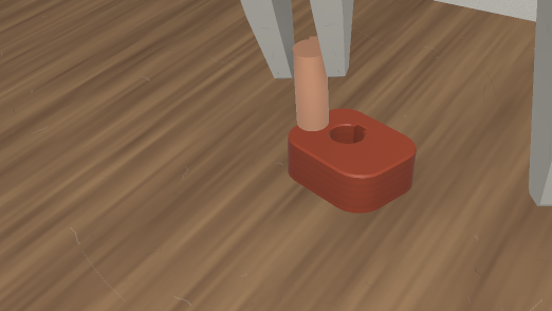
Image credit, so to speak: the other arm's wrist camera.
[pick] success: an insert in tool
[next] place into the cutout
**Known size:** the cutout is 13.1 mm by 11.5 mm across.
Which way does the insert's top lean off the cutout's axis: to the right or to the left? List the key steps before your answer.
Tip at [312, 121]
20 mm back along its center line: [310, 67]
If it were straight, that would be at [314, 64]
The difference has a component of 3.7 px to the left
At about 3.34 px/mm, that's 3.7 / 3.34 = 1.1 mm
Its top leans asin(1.1 / 20) = 3° that way, so its tip points to the right
Answer: Left

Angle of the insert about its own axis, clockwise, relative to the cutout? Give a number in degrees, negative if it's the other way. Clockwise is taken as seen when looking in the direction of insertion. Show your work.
Across its tip, its midline runs from [297, 120] to [328, 123]
Matched to the cutout, that would run from [302, 115] to [324, 128]
So it's rolled about 34° anticlockwise
Answer: -34

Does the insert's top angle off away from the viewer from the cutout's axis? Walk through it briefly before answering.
Tip at [312, 121]
20 mm back along its center line: [310, 67]
If it were straight, that would be at [314, 64]
The difference has a component of 3.2 px toward the viewer
At about 1.53 px/mm, that's 3.2 / 1.53 = 2.1 mm
Its top leans asin(2.1 / 20) = 6° that way, so its tip points away from the viewer
Answer: No

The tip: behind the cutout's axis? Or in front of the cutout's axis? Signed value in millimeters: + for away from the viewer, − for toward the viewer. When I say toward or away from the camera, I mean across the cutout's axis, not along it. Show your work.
Tip at [312, 121], cutout at [346, 133]
Gap along the axis ≈ 9.1 mm
Pushed straight in, it lands at [312, 146]
Its miss has a component of 13.7 px toward the viewer
Scale that way ≈ 1.64 px/mm
Offset = 13.7 / 1.64 = 8.4 mm
Answer: -8.4

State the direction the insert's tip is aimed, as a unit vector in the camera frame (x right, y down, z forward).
[0.06, 0.76, 0.64]
